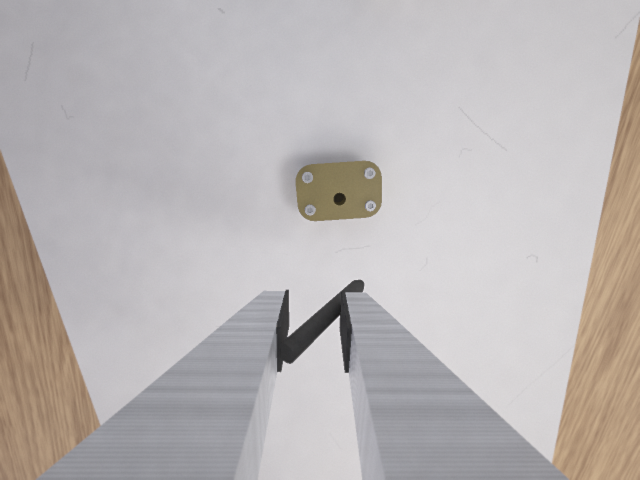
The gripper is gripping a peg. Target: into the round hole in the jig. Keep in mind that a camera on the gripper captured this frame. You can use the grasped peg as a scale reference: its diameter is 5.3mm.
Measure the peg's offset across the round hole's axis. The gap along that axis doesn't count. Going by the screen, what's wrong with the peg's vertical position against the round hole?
It's low
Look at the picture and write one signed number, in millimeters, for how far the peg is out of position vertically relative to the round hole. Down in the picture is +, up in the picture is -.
+27 mm
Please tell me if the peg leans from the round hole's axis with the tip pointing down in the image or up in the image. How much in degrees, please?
1 deg up
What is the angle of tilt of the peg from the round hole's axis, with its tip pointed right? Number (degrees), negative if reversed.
33
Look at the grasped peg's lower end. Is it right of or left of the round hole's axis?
right
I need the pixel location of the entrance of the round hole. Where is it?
(339, 199)
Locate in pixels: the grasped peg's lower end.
(360, 283)
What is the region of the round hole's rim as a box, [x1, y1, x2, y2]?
[333, 192, 345, 205]
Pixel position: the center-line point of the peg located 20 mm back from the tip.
(333, 309)
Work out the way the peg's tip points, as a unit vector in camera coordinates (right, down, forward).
[0.52, -0.24, 0.82]
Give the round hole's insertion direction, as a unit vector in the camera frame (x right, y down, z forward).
[-0.02, -0.25, 0.97]
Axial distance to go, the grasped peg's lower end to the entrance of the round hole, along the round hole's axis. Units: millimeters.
Hard to tell from nearly end-on: roughly 21 to 34 mm. A look from the side would help.
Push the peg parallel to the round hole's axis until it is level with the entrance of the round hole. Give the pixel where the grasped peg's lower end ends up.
(351, 256)
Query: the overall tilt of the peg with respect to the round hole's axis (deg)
33
